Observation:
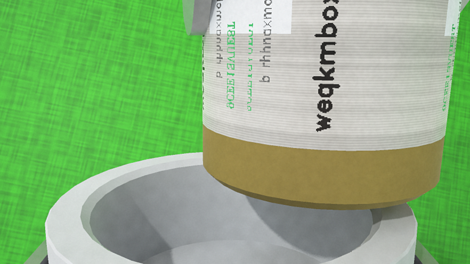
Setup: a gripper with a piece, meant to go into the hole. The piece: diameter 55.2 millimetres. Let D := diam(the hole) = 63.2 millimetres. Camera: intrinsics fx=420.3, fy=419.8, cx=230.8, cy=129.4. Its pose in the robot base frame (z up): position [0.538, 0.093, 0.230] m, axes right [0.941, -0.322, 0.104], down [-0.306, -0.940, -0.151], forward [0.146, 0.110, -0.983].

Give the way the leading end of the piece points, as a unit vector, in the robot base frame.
[-0.28, -0.89, -0.36]

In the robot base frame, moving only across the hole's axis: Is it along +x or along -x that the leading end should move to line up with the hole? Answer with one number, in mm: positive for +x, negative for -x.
-20.8

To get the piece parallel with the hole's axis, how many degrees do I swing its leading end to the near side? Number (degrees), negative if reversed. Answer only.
0

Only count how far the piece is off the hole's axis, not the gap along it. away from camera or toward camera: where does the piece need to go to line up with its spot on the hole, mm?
toward camera, 8.9 mm

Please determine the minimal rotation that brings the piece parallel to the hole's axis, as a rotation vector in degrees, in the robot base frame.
[0, 0, 1]

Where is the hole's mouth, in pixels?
(231, 196)

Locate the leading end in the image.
(314, 169)

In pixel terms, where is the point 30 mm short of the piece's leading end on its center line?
(321, 45)

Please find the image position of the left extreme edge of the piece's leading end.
(212, 164)

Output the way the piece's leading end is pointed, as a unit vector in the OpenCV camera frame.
[-0.01, 0.98, 0.21]

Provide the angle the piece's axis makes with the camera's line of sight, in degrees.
73°

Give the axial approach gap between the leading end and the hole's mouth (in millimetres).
4.5 mm

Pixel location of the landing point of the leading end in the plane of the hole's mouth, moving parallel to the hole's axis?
(313, 186)
